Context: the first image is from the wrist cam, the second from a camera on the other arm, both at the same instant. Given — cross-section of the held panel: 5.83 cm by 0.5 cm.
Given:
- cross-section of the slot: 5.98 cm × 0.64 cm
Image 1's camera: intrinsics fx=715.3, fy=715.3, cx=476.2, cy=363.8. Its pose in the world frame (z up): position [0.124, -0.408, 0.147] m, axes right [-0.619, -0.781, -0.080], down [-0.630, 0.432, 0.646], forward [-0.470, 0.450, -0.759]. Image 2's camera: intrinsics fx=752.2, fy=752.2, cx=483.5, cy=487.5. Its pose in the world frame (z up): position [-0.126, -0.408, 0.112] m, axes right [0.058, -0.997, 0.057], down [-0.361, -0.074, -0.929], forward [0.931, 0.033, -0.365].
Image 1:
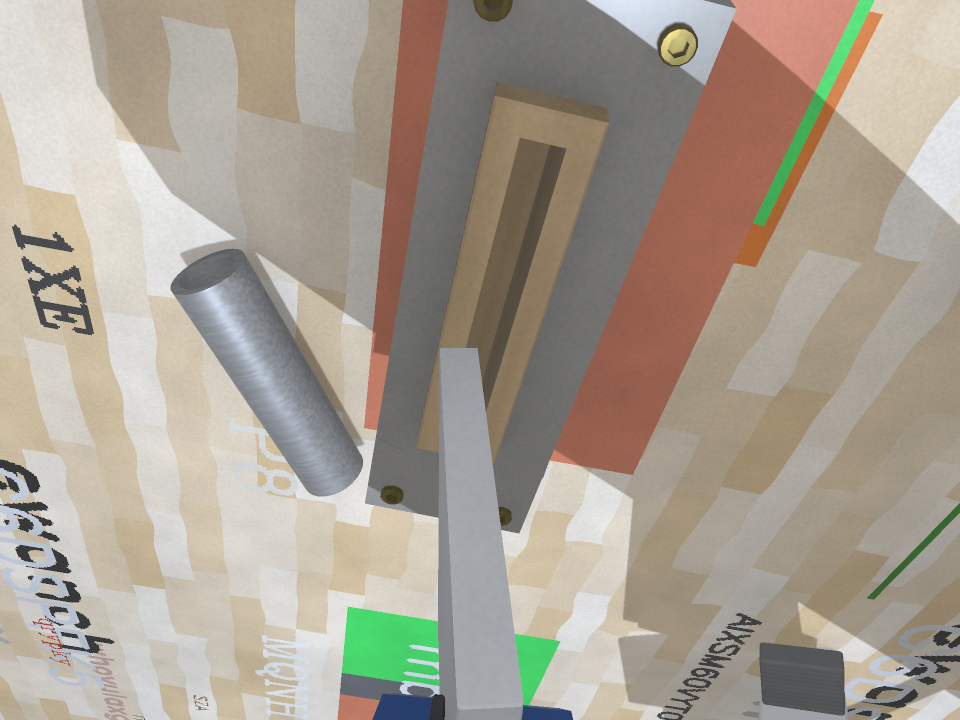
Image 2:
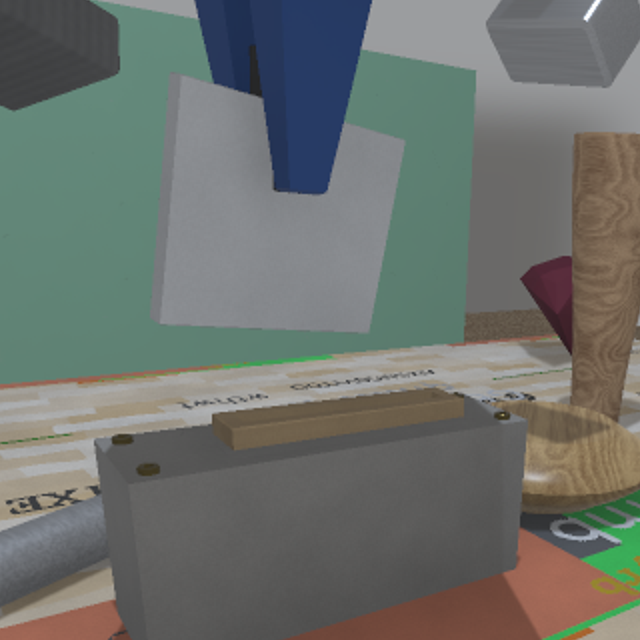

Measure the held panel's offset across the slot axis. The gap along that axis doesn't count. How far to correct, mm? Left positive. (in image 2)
-18.8 mm
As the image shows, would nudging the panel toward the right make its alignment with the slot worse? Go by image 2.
No
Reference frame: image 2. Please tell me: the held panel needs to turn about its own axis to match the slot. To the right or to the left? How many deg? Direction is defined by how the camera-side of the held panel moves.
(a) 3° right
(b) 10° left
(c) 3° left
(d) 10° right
b
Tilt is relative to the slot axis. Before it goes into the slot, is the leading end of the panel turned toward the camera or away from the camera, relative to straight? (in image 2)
away
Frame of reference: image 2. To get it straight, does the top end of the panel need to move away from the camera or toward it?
Away
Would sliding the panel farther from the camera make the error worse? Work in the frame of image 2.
No
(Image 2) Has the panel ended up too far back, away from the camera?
No
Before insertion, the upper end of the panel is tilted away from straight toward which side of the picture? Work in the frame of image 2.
Right
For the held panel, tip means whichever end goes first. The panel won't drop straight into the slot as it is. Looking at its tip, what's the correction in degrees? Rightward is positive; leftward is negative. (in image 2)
+10°
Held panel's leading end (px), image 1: (454, 506)
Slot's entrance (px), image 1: (494, 317)
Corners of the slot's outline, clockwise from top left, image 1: (519, 137), (566, 148), (476, 445), (442, 438)
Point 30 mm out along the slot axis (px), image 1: (479, 456)
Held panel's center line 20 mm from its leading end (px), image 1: (461, 615)
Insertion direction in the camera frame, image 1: [0.08, -0.65, 0.76]
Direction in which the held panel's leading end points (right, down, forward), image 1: [-0.07, -0.56, 0.83]
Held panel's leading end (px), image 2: (270, 326)
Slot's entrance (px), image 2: (346, 405)
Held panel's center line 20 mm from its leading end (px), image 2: (282, 245)
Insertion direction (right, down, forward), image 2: [-0.06, 0.93, 0.36]
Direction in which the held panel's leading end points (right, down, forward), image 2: [-0.24, 0.90, 0.37]
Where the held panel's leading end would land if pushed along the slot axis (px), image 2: (274, 413)
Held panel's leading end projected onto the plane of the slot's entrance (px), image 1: (467, 406)
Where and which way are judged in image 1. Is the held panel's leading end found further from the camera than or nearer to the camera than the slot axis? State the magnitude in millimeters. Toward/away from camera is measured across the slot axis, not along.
20.3 mm further
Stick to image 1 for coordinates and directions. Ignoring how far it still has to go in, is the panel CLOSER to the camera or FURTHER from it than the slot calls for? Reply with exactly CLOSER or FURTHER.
FURTHER
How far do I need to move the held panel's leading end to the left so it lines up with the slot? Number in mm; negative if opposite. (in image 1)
-2.7
